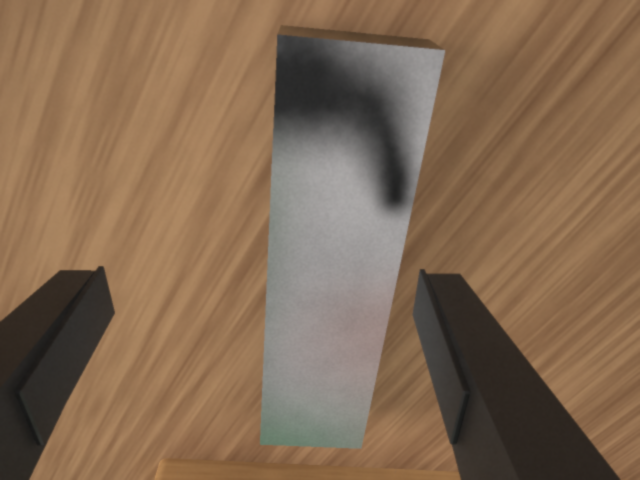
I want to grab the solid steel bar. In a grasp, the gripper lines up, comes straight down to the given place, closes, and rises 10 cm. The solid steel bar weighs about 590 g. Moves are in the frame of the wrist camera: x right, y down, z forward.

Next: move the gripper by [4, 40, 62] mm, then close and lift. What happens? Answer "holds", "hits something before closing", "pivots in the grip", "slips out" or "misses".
pivots in the grip
